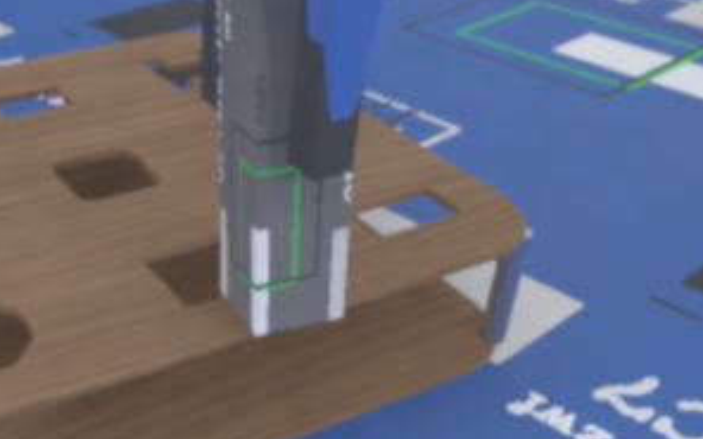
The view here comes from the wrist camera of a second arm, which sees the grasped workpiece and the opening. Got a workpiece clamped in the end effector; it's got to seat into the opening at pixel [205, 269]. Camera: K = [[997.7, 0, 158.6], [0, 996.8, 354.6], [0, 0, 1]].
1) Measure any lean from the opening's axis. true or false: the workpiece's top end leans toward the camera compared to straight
false
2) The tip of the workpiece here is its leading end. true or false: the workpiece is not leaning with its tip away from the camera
true
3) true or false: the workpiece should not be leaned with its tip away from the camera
false
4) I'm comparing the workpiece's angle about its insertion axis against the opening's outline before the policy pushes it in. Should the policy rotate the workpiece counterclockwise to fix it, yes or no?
Yes.
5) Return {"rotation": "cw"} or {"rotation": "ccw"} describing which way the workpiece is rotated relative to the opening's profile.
{"rotation": "cw"}
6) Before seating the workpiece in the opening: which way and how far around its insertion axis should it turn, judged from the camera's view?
counterclockwise 10°
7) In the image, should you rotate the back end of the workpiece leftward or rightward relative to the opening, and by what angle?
Rightward, 3°
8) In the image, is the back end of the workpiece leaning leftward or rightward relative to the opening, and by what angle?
Leftward, 3°
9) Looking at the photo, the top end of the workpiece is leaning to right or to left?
left
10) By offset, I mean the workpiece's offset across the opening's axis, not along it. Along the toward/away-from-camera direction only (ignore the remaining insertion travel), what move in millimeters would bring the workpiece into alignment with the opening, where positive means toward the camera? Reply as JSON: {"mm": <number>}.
{"mm": -11.3}
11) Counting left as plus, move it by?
13.0 mm
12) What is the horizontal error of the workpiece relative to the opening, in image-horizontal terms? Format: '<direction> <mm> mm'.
right 13.0 mm
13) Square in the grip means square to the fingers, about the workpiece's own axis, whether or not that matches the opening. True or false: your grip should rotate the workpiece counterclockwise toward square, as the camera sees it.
True
